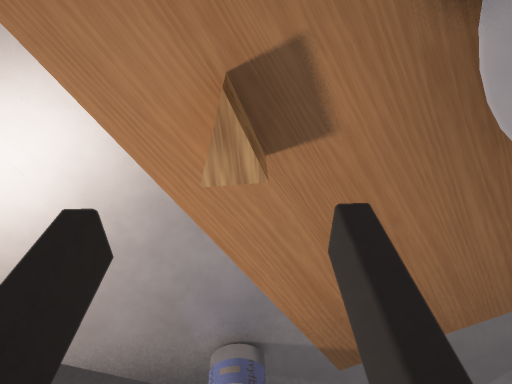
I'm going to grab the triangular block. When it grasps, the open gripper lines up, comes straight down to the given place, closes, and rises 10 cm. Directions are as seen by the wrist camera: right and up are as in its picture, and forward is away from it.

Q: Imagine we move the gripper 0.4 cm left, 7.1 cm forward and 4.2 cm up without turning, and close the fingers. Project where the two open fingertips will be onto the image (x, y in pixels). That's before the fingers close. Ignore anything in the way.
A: [161, 138] and [291, 136]

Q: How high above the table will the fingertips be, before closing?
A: 2.5 cm

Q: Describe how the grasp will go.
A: It's held firmly, and lifts cleanly.

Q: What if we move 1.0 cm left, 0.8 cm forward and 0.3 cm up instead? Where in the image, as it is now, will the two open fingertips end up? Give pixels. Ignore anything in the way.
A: [91, 219] and [296, 214]
